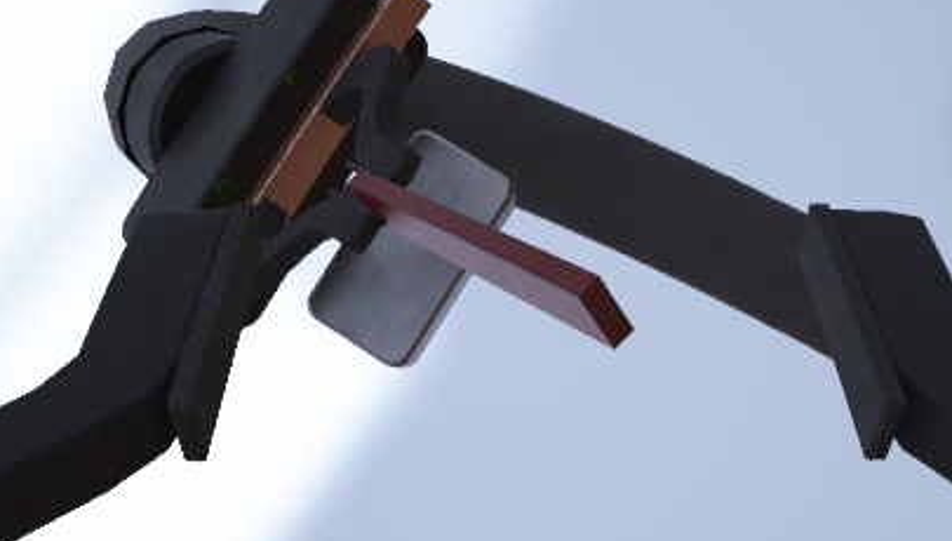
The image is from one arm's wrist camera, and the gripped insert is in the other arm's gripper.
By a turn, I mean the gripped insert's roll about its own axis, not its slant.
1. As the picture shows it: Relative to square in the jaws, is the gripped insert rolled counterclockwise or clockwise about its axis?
clockwise
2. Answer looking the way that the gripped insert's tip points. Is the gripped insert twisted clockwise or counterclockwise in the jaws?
counterclockwise
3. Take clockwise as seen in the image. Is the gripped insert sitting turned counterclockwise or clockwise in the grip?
clockwise
